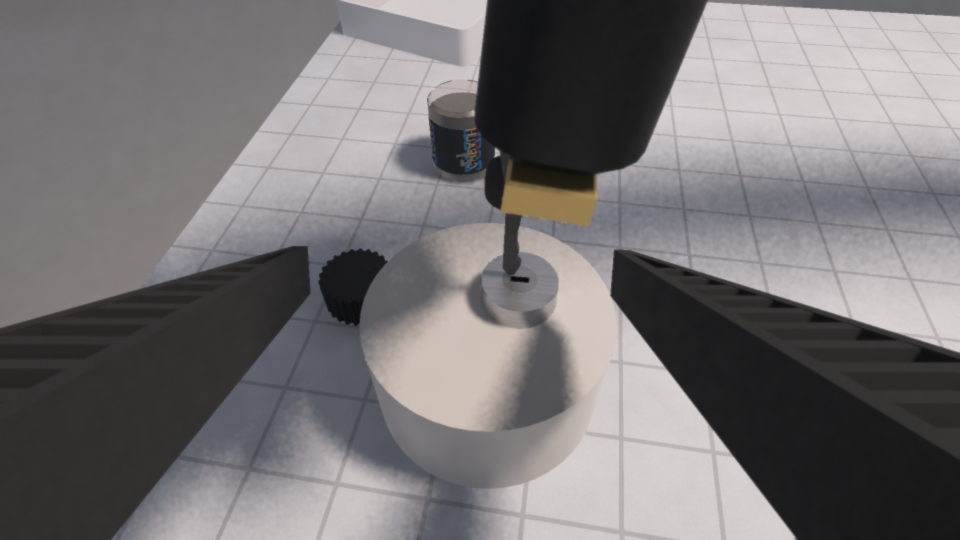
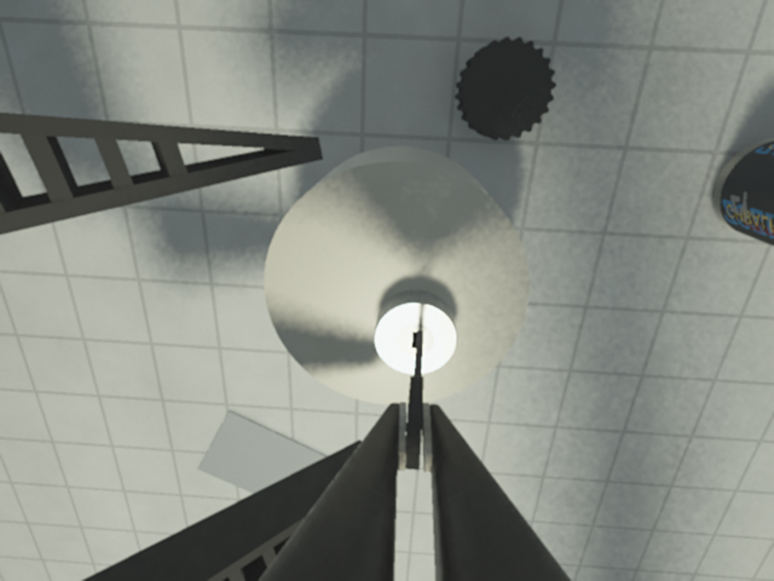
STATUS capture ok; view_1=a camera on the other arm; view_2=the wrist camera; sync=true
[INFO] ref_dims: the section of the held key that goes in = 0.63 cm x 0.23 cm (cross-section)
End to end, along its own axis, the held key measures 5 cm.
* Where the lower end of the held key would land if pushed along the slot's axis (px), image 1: (511, 275)
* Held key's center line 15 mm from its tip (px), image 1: (513, 243)
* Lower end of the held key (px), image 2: (420, 334)
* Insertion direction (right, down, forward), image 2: [0.05, -0.40, 0.92]
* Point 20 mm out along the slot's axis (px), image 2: (416, 375)
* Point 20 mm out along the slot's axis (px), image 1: (522, 238)
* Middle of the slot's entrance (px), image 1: (519, 279)
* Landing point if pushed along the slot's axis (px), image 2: (420, 331)

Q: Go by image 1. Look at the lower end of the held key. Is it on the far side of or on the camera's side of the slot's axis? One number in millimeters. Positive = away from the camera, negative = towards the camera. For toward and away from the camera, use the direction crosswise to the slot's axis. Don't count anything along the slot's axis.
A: +1.6

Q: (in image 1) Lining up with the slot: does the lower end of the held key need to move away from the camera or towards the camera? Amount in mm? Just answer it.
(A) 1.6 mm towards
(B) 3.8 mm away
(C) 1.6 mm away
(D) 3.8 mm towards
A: A
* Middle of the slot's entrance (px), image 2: (415, 340)

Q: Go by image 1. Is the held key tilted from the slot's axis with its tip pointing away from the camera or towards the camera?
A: Away

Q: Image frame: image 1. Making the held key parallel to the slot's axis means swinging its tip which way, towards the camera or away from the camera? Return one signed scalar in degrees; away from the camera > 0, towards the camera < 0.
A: -3
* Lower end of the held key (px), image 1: (511, 272)
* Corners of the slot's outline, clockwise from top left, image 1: (510, 275), (529, 277), (529, 283), (510, 281)
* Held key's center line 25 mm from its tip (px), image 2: (417, 381)
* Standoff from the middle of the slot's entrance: 1.7 mm

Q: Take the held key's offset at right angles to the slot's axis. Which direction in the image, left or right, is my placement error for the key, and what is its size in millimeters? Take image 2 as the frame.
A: Right, 1.7 mm
